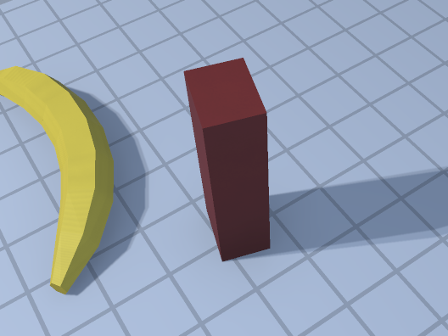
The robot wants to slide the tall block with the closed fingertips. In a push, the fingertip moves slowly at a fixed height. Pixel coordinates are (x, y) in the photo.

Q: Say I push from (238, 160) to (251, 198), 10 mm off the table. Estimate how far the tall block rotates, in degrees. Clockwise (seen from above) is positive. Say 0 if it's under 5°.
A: 23
